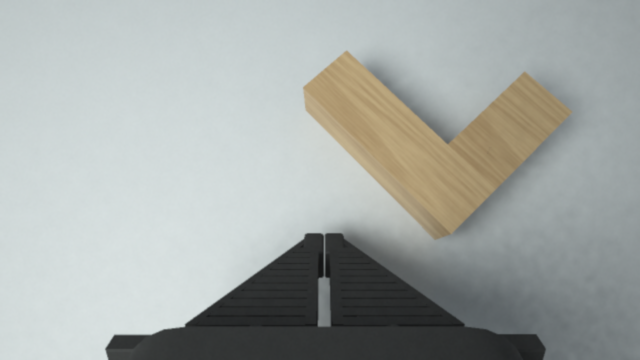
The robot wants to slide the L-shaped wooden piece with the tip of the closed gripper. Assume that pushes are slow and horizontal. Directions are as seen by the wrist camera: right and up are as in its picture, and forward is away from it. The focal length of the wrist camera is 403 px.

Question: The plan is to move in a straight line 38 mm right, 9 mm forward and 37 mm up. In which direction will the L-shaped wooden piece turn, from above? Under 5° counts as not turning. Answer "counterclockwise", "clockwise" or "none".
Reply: none
